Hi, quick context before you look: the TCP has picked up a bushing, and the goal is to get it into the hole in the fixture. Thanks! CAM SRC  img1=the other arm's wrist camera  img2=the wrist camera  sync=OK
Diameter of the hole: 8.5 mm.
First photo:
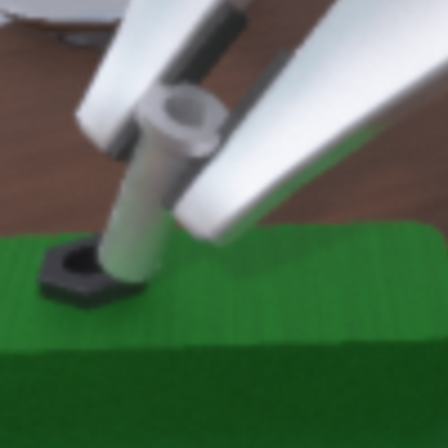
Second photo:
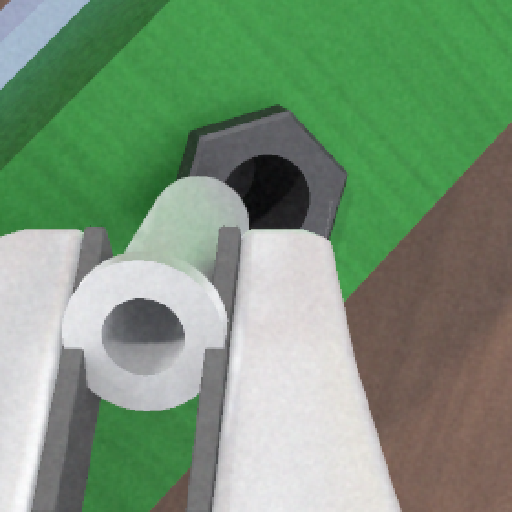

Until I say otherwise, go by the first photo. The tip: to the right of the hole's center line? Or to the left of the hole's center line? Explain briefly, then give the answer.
Tip at (127, 258), hole at (92, 259)
Gap along the axis ≈ 2.0 mm
Pushed straight in, it lands at (129, 271)
Its miss has a component of 35.2 px to the right
Scale that way ≈ 7.41 px/mm
Offset = 35.2 / 7.41 = 4.8 mm
So: Right

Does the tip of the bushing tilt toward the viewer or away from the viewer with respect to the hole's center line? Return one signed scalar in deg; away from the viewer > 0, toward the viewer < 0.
19

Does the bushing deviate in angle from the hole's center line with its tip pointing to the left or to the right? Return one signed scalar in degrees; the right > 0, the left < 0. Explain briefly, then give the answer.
Tip at (127, 258)
20 mm back along its center line: (171, 148)
If it were straight, that would be at (113, 119)
The difference has a component of 53.5 px to the right
At about 8.1 px/mm, that's 53.5 / 8.1 = 6.6 mm
Its tail end leans asin(6.6 / 20) = 19° that way, so its tip points to the left
So: -19

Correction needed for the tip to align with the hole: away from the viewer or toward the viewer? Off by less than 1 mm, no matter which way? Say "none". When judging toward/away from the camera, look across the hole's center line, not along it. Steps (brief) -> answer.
The first photo: tip at (127, 258), hole at (92, 259)
The second photo: tip at (200, 222), hole at (265, 202)
Let g be the gap along the axis, d the offset away from the first photo's camera, and s the offset to the right in the first photo
s ≈ 4.8 mm
In the first photo it looks -0.4 mm out along the axis: 0.88 g + 0.47 d - 0.01 s = -0.4
In the second photo it looks -3.7 mm out along the axis: 0.41 g + 0.91 d - 0.07 s = -3.7
Solving: g = 2.1 mm, d = -4.6 mm
So: Away
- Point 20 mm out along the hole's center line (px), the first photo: (76, 124)
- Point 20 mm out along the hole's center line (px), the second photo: (356, 258)
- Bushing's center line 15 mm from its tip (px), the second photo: (170, 282)
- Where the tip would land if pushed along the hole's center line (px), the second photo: (193, 217)
